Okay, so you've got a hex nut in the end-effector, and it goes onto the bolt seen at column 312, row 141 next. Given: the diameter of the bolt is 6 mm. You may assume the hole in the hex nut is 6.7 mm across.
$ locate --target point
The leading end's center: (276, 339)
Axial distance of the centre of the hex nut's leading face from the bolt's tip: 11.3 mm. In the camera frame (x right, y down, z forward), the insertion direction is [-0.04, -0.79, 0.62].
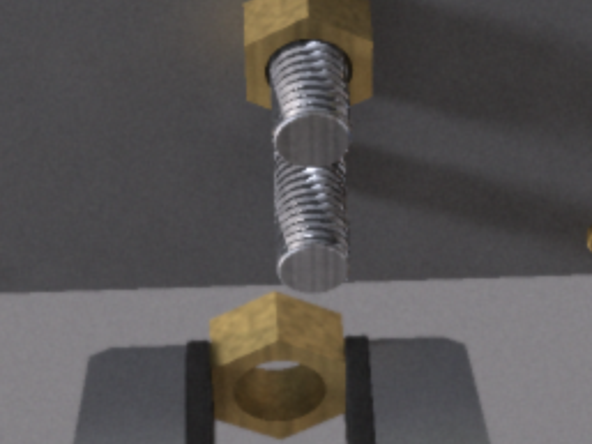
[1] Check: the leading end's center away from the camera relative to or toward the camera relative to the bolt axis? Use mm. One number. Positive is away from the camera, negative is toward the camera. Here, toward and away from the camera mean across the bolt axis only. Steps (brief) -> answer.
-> Leading end at (276, 339), bolt at (312, 141)
Gap along the axis ≈ 11.3 mm
Pushed straight on, it lands at (272, 226)
Its miss has a component of 83.2 px away from the camera
Scale that way ≈ 9.28 px/mm
Offset = 83.2 / 9.28 = 9.0 mm
Final answer: +9.0
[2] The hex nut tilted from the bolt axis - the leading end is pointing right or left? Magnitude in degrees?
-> left, 1°
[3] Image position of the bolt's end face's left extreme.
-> (273, 143)
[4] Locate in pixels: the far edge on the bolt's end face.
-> (313, 169)
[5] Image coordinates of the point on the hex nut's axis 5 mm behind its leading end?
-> (279, 390)
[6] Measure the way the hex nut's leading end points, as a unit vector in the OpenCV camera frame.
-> [-0.06, -0.77, 0.64]
